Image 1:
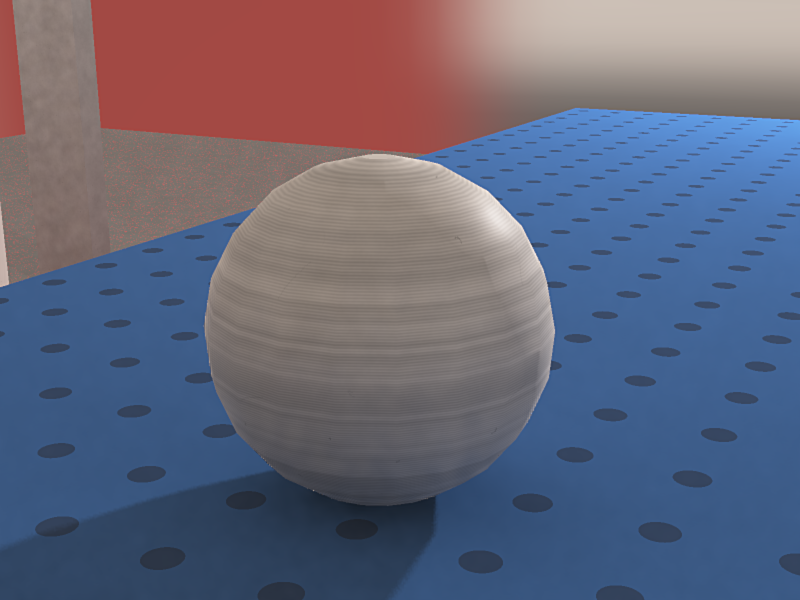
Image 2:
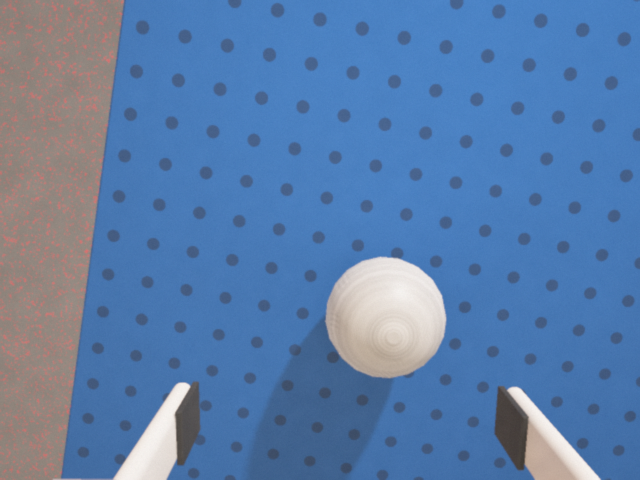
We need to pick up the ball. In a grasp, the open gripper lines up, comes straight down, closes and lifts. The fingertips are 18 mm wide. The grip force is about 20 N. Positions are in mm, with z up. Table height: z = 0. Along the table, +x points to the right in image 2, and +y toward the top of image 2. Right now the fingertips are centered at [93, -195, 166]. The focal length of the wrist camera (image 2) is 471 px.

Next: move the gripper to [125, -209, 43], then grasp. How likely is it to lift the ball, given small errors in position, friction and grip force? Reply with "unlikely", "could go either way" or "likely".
likely
